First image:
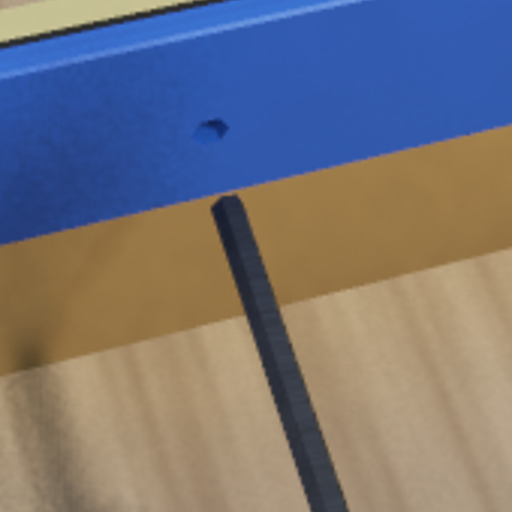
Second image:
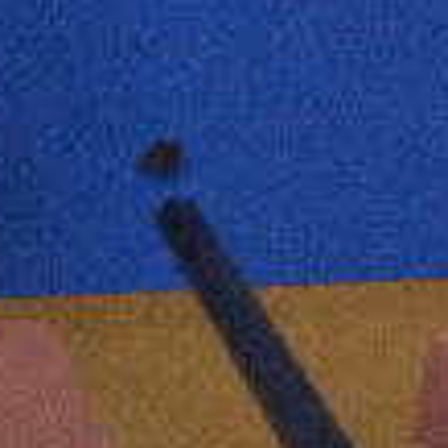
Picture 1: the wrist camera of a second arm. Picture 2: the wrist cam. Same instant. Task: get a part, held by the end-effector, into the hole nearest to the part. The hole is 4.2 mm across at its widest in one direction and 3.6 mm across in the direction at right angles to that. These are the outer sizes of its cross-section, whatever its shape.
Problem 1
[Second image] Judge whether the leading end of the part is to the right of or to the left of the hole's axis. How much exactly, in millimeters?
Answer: 0.5 mm left
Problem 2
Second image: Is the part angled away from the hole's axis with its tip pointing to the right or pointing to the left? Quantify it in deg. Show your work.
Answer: Tip at (175, 217)
30 mm back along its center line: (283, 392)
If it were straight, that would be at (288, 388)
The difference has a component of 4.1 px to the left
At about 16.8 px/mm, that's 4.1 / 16.8 = 0.2 mm
Its rear end leans asin(0.2 / 30) = 0° that way
Final answer: 0°
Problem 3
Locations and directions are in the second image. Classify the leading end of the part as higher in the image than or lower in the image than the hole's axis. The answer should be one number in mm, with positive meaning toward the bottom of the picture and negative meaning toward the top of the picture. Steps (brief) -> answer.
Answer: Tip at (175, 217), hole at (162, 163)
Gap along the axis ≈ 8.0 mm
Pushed straight in, it lands at (153, 182)
Its miss has a component of 19.1 px toward the bottom of the picture
Scale that way ≈ 12.26 px/mm
Offset = 19.1 / 12.26 = 1.6 mm
Final answer: 1.6
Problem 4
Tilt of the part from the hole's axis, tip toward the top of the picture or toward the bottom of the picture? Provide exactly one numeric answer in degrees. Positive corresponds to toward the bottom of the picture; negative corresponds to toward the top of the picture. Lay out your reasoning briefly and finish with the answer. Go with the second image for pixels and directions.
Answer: Tip at (175, 217)
30 mm back along its center line: (283, 392)
If it were straight, that would be at (288, 388)
The difference has a component of 4.3 px toward the bottom of the picture
At about 15.48 px/mm, that's 4.3 / 15.48 = 0.3 mm
Its rear end leans asin(0.3 / 30) = 1° that way, so its tip points toward the top of the picture
Final answer: -1
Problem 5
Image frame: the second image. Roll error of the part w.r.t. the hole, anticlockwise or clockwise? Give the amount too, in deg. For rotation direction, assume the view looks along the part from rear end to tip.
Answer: 9° clockwise
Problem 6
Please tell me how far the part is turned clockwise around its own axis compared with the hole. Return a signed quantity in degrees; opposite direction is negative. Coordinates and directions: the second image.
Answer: 9
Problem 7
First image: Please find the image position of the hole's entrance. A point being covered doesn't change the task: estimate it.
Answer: (210, 131)
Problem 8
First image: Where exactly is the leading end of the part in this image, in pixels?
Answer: (225, 203)
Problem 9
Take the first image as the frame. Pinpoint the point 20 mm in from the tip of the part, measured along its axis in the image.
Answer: (283, 372)
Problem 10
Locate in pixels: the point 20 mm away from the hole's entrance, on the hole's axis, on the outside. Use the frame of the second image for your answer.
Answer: (225, 254)
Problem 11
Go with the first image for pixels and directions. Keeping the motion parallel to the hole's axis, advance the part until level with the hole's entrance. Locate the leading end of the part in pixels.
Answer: (204, 142)
